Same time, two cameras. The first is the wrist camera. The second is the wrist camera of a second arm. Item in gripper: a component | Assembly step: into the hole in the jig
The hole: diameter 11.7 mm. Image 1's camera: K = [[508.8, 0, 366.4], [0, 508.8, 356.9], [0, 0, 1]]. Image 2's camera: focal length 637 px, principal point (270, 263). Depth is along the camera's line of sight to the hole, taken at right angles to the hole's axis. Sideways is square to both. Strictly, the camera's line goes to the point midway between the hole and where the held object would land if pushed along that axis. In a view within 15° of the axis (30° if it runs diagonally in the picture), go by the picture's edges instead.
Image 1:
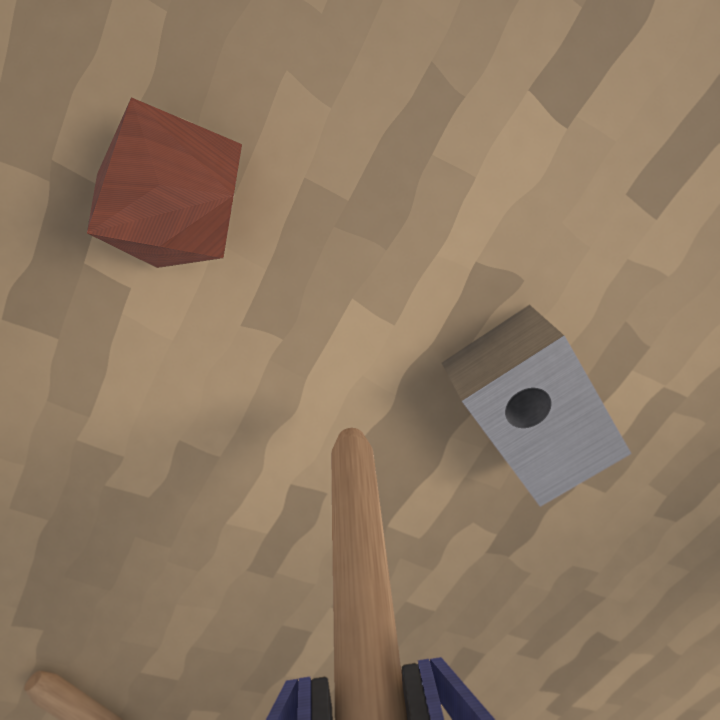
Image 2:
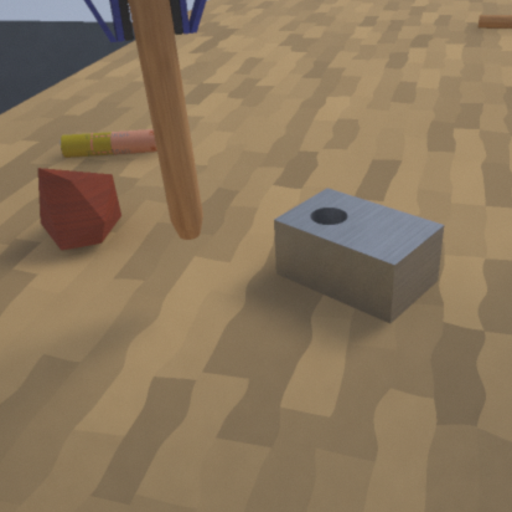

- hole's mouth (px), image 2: (328, 216)
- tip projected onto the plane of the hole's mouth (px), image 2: (190, 243)
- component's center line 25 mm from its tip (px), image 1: (356, 519)
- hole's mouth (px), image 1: (528, 408)
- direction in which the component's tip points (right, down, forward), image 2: [0.08, 0.82, 0.57]
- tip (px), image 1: (351, 438)

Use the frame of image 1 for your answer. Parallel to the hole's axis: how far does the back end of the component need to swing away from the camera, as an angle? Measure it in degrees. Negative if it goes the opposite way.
-1

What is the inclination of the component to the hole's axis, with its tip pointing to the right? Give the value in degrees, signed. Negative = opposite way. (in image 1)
+3
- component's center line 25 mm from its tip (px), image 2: (176, 155)
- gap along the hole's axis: 3 mm
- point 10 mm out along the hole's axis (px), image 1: (545, 431)
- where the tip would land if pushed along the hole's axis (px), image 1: (350, 431)
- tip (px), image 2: (189, 234)

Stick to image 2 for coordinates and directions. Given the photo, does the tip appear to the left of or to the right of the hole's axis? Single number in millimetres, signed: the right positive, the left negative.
-42

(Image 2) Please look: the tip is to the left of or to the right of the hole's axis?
left

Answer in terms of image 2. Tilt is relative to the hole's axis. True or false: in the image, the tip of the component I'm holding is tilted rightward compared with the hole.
True

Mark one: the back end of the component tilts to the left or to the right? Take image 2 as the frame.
left

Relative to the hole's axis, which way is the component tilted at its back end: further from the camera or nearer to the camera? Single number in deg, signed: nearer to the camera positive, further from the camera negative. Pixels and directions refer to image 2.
+2

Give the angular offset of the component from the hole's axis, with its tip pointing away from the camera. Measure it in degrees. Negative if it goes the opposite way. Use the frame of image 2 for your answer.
+2
